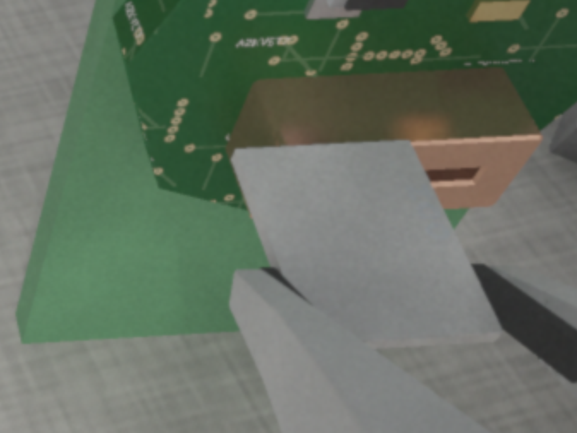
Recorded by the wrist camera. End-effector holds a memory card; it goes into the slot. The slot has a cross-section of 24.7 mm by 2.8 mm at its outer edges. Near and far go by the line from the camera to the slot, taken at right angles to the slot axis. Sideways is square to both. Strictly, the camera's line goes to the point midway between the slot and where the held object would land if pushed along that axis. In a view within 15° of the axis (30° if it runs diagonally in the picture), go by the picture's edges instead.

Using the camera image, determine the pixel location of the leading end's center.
(319, 148)

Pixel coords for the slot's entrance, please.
(393, 180)

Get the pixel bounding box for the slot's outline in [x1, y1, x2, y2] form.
[304, 169, 482, 191]

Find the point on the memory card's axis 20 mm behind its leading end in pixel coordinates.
(369, 264)

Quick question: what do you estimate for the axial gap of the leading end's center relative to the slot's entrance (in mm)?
0 mm

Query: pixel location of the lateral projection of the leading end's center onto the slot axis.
(393, 181)

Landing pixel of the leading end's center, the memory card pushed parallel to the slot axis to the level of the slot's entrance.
(319, 148)

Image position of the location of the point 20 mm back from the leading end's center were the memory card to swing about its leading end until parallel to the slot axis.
(369, 264)

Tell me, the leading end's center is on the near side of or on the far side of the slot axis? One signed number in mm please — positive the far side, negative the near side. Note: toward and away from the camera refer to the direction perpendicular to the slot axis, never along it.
-14

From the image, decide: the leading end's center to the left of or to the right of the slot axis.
Left

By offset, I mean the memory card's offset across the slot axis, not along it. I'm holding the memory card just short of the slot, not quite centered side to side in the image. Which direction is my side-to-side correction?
Rightward.

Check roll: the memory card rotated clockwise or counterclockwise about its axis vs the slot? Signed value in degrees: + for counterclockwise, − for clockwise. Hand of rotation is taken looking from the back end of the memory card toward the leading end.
0

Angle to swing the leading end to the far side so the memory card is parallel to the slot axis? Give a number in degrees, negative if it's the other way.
0
